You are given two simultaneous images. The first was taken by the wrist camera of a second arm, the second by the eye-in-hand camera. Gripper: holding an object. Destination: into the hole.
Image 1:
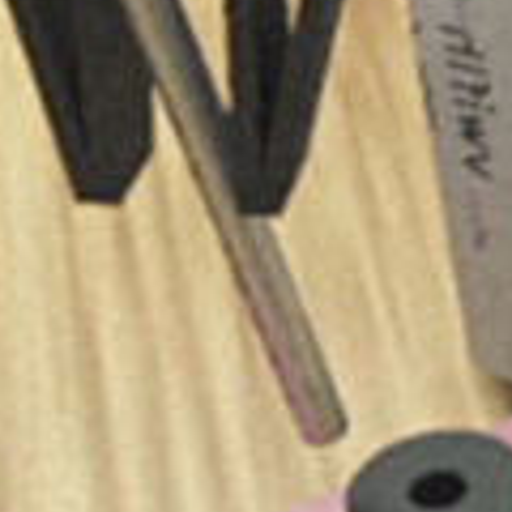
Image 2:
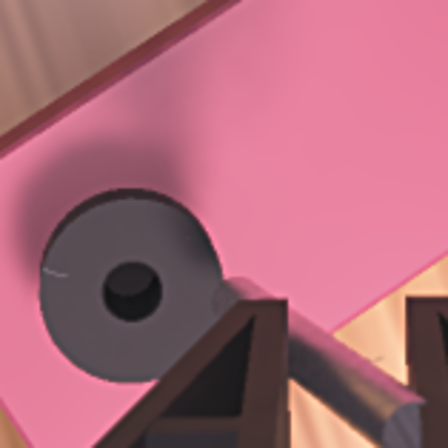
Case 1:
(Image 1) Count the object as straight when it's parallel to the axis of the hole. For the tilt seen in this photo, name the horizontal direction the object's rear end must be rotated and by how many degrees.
Right, 7°
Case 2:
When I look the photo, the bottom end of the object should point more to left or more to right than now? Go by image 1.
left
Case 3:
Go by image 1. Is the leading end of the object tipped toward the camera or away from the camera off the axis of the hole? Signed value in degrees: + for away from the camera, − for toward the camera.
-2
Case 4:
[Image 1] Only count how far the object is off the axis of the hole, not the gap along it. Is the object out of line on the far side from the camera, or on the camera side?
On the far side from the camera, 2 mm.
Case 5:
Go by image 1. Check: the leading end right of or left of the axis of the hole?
left
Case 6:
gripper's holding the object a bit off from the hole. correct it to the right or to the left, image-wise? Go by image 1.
to the right
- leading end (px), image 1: [325, 431]
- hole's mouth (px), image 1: [437, 489]
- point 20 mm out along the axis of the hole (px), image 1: [398, 289]
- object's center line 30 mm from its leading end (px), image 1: [195, 111]
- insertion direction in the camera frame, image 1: [0.06, 0.78, 0.62]
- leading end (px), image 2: [236, 301]
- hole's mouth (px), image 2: [132, 291]
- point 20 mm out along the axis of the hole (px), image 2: [141, 335]
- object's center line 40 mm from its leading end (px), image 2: [377, 406]
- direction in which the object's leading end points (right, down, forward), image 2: [-0.26, 0.01, 0.97]
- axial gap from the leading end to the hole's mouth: 6 mm
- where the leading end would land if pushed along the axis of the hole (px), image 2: [230, 289]
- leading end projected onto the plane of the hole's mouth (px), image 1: [339, 491]
